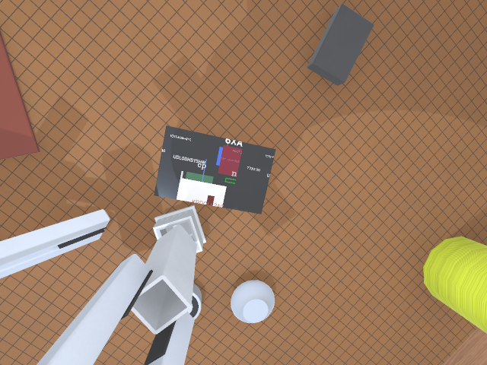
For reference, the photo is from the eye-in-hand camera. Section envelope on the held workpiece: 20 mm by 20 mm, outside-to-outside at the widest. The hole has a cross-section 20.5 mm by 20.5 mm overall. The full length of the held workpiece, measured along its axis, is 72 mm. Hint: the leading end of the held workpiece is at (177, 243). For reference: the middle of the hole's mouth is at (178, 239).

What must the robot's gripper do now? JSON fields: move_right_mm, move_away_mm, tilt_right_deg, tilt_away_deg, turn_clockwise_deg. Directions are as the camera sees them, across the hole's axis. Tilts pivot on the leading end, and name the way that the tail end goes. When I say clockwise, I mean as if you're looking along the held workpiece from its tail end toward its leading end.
{"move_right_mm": 0.1, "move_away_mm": 0.1, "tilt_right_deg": 0, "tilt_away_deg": 0, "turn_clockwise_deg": 20}
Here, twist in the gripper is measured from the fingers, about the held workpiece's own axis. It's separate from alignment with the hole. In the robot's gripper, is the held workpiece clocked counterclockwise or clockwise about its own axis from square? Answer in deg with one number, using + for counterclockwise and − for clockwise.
0
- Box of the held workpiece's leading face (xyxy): [155, 223, 197, 262]
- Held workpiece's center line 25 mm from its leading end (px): (172, 258)
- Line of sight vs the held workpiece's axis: 21°
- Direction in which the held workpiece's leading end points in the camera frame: [-0.13, -0.15, 0.98]
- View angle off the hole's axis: 21°
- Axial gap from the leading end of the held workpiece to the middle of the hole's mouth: 7 mm
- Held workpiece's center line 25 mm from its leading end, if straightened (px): (172, 258)
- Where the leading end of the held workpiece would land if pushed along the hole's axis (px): (178, 239)
